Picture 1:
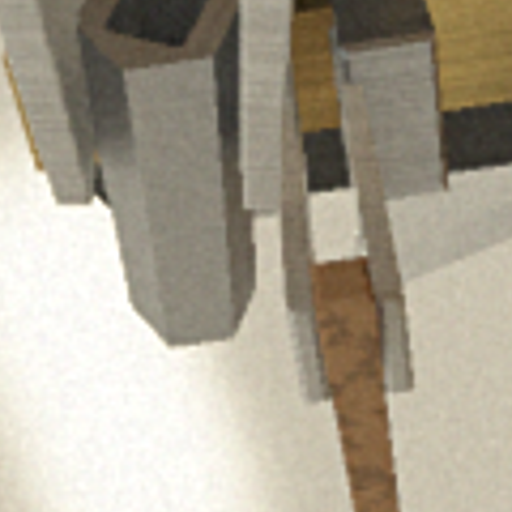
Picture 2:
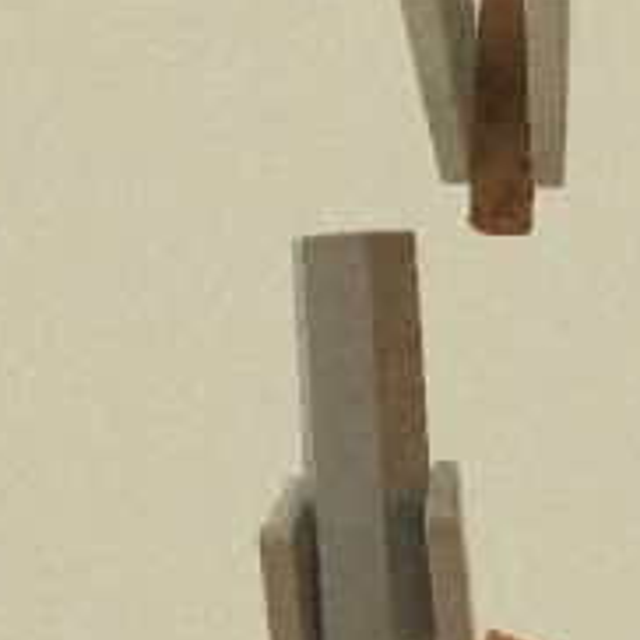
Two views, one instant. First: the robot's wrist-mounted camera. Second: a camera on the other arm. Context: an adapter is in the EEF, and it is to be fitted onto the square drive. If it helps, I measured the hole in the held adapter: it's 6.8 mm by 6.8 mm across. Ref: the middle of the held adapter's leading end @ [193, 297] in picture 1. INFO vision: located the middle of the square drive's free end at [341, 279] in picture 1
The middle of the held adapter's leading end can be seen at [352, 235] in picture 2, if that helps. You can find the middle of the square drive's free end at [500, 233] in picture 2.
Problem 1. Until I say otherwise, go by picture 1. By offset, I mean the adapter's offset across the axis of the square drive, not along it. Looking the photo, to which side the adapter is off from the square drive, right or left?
Left
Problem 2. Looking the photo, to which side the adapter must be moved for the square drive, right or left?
Right
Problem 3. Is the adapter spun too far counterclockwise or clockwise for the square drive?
Clockwise
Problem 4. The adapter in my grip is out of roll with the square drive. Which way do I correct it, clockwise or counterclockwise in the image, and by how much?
Counterclockwise, by 24°.
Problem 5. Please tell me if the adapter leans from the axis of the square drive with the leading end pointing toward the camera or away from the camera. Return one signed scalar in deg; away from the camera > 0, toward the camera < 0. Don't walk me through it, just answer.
3
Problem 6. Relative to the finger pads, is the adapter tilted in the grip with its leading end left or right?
Right
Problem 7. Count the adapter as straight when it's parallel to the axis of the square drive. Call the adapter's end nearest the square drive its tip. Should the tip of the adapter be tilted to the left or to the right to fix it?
The tip should be tilted to the right.
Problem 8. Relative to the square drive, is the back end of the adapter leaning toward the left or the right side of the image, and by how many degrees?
Toward the right side, 6 degrees
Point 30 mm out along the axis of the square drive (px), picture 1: [311, 87]
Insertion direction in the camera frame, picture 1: [0.17, 0.60, 0.79]
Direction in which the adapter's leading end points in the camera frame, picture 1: [0.05, 0.58, 0.81]
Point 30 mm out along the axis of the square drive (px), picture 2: [486, 528]
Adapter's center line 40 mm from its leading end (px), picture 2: [375, 624]
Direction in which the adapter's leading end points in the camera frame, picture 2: [-0.07, -0.99, 0.07]
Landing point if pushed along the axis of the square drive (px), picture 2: [352, 227]
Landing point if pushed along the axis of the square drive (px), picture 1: [195, 301]
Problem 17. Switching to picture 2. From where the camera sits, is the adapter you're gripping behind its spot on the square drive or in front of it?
Behind
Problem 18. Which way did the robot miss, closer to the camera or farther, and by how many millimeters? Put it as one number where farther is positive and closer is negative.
+2.5 mm
